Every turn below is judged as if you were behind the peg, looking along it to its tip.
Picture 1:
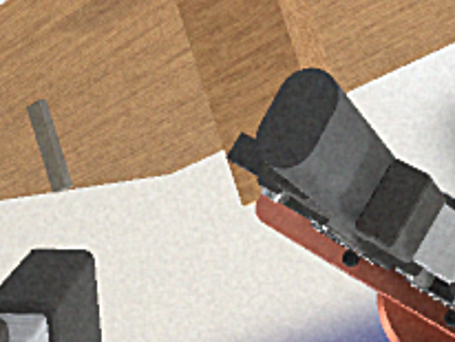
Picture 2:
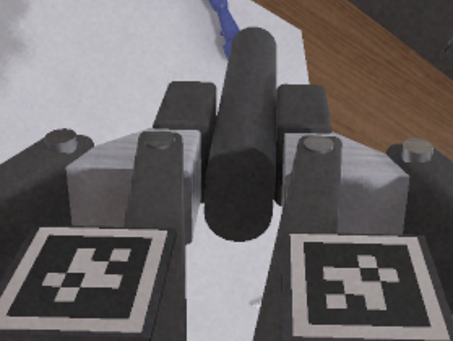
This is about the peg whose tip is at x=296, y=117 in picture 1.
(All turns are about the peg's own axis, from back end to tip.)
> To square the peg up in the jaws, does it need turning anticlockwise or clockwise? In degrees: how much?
3 degrees anticlockwise
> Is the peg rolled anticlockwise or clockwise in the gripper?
Clockwise
